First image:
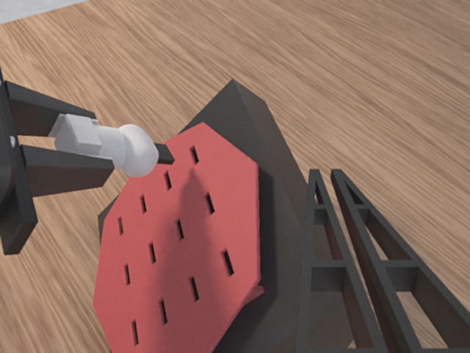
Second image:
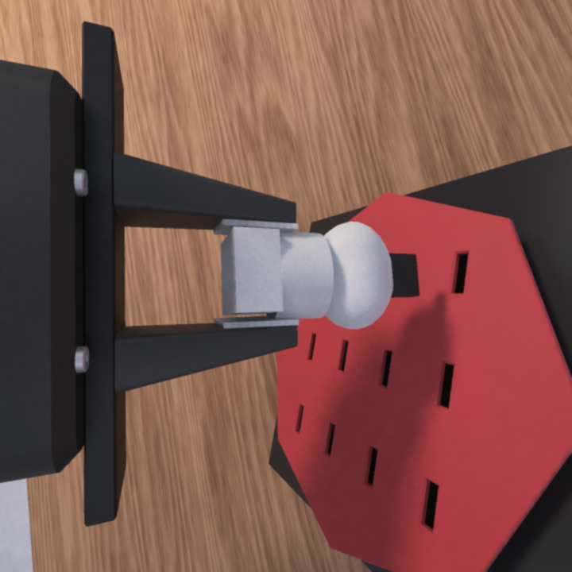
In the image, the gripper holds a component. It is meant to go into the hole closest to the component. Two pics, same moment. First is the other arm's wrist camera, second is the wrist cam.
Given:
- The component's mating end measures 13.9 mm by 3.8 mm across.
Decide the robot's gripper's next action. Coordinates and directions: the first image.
Tilt the component's rear end 14° toward the top of the picture and 5° away from the viewer, pivoting on its tip. Roll it 6° clockwise, as seen from its rear end. Move the component 6 mm toward the top of the picture and 2 mm away from the viewer. Then guide it straight in.
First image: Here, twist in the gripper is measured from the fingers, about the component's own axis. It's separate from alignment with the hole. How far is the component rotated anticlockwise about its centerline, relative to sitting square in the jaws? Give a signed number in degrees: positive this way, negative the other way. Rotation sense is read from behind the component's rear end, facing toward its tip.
6
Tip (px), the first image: (169, 154)
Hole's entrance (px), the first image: (193, 155)
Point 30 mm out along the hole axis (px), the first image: (154, 137)
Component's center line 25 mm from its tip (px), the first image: (132, 150)
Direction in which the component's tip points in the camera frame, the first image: [0.69, 0.05, 0.73]
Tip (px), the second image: (414, 275)
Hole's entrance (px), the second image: (458, 272)
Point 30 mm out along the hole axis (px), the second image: (399, 250)
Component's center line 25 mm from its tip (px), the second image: (348, 275)
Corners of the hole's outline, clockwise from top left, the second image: (455, 253), (467, 252), (462, 293), (450, 293)
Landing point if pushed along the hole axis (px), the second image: (447, 286)
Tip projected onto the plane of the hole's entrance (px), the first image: (191, 164)
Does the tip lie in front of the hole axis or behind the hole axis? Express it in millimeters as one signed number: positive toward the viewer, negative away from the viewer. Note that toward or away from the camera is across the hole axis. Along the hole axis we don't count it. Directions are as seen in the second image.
-2
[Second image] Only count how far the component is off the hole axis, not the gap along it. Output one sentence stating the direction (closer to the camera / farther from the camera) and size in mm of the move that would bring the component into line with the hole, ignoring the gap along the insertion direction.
Move it 2 mm closer to the camera.
